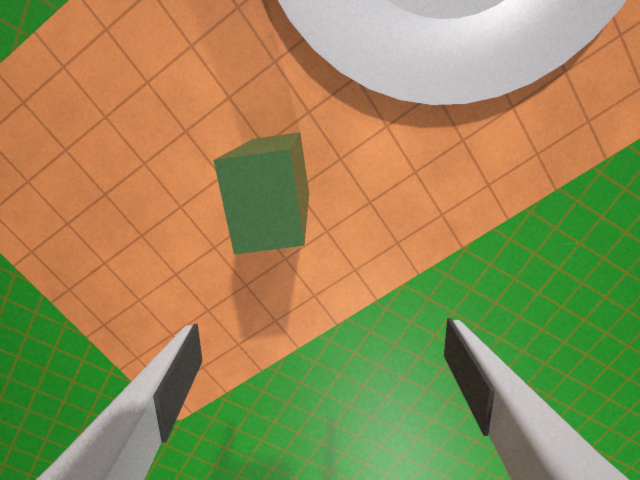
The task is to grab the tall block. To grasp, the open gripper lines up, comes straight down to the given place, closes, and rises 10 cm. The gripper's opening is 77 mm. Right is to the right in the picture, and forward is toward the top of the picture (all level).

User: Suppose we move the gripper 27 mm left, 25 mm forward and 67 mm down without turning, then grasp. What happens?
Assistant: The fingers miss it, and close on air.

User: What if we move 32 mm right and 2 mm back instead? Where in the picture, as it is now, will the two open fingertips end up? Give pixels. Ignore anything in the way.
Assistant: (303, 346) and (546, 341)

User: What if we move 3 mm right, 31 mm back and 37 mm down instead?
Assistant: (237, 358) and (418, 354)

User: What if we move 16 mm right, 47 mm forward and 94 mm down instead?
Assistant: (276, 155) and (430, 151)

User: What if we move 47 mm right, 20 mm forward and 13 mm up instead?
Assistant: (355, 304) and (639, 299)

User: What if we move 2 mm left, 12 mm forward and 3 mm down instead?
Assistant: (193, 302) and (440, 297)

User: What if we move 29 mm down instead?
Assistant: (221, 300) and (422, 296)

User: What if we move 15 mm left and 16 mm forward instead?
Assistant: (146, 295) and (401, 290)

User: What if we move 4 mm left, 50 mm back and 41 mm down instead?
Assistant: (227, 387) and (397, 383)
